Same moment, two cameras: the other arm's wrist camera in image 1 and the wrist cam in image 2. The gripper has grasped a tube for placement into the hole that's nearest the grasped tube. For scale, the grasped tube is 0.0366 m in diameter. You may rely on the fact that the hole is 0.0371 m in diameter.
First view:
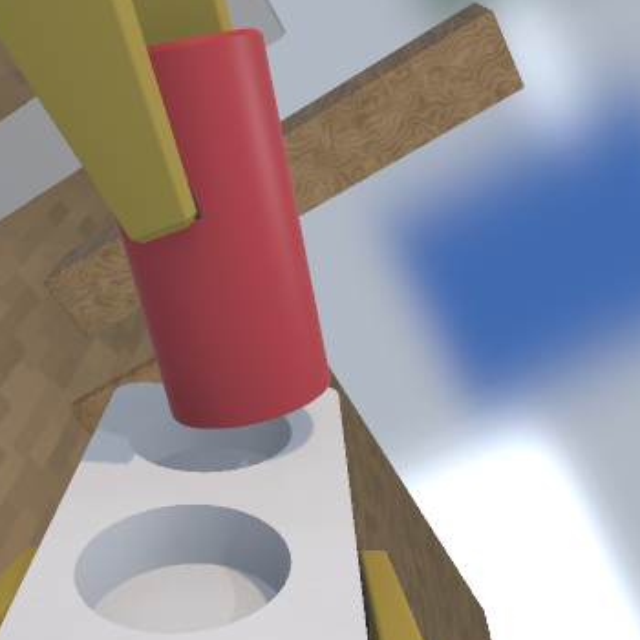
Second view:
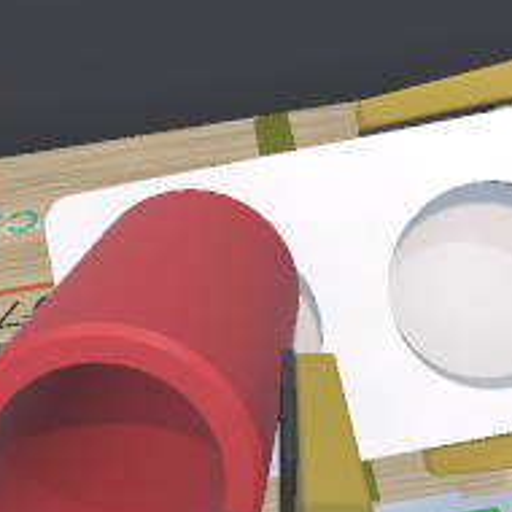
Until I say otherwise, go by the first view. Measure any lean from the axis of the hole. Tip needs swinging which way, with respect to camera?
Away from the camera.
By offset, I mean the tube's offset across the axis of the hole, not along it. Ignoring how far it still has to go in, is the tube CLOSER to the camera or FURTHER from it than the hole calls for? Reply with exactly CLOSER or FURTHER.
FURTHER
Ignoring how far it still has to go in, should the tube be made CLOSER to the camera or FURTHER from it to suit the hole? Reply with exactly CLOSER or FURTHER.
CLOSER
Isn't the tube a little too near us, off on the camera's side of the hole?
No
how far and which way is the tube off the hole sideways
9 mm right
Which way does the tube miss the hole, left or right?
right
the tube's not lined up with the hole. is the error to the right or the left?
to the right
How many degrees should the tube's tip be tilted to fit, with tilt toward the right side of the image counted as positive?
-12°
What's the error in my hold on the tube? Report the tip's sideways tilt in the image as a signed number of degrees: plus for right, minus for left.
12°
